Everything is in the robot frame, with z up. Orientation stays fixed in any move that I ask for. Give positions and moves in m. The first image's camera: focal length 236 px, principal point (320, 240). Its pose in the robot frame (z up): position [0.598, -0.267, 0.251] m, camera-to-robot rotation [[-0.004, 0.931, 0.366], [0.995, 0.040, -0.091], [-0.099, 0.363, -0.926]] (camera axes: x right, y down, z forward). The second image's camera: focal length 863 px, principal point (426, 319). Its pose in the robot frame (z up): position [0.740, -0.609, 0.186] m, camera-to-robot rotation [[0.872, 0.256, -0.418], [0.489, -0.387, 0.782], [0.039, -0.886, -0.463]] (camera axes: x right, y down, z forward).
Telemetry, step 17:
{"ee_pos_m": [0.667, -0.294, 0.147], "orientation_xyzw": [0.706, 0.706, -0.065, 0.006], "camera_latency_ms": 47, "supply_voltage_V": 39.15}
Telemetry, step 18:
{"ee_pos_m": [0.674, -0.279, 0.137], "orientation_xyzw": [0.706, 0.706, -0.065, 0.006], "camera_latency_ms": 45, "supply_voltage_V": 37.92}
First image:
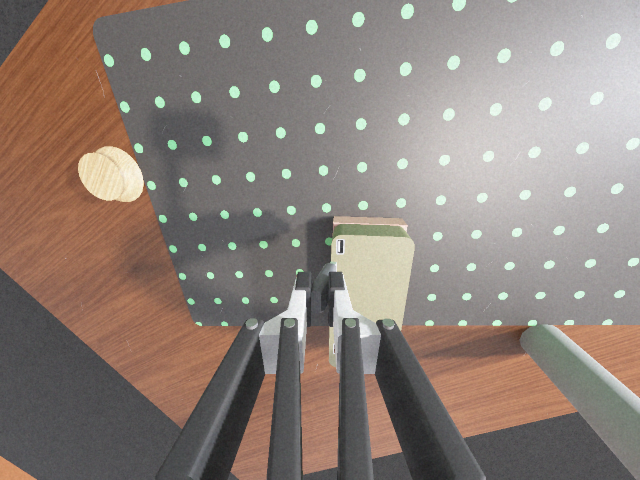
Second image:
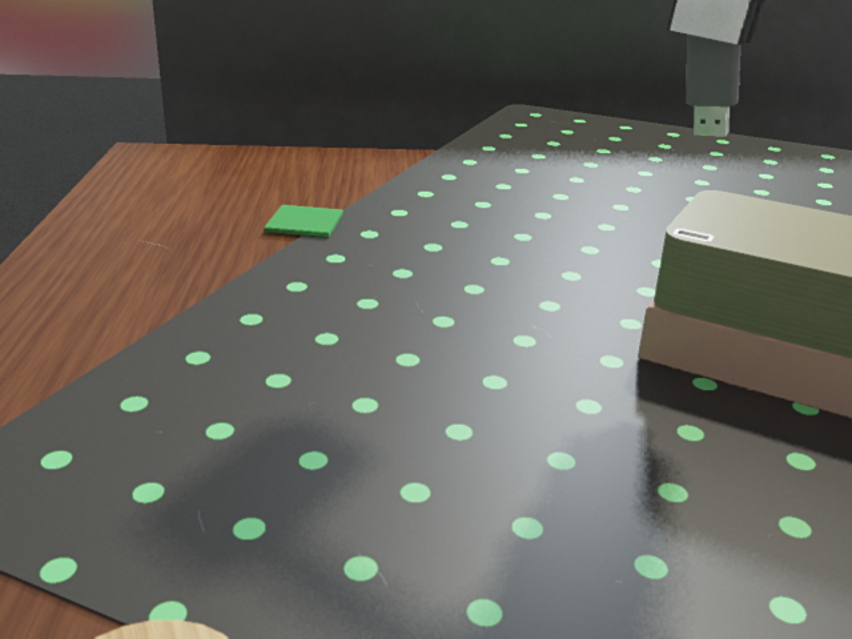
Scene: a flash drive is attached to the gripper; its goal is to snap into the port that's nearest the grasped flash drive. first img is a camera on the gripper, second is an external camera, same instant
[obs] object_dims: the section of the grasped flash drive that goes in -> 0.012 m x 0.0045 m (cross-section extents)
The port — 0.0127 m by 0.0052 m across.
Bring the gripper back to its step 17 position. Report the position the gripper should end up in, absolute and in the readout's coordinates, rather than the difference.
[0.667, -0.294, 0.147]
